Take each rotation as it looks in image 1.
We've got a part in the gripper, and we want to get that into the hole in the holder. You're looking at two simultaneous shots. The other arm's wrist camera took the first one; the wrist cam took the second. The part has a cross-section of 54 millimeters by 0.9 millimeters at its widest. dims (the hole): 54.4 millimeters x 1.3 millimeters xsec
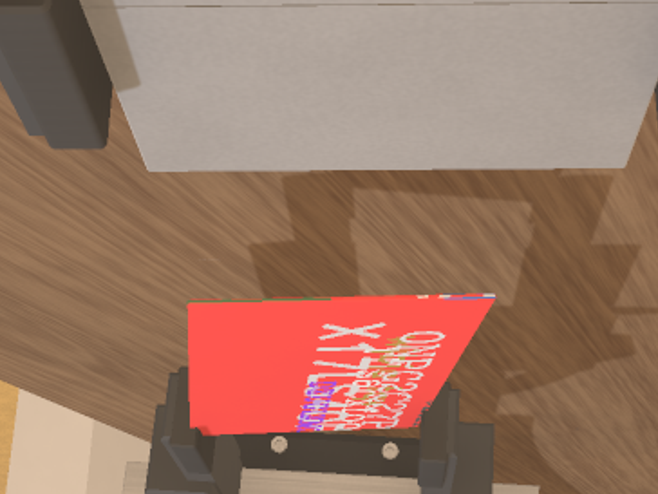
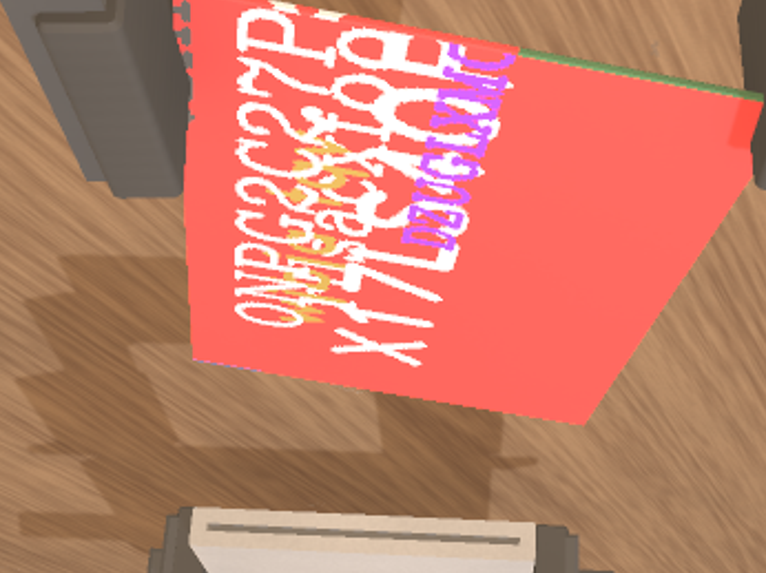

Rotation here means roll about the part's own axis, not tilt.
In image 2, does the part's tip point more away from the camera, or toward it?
Away
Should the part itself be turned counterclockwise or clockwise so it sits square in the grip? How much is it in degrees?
Clockwise, 8 deg
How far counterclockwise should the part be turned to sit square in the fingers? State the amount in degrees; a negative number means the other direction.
-8
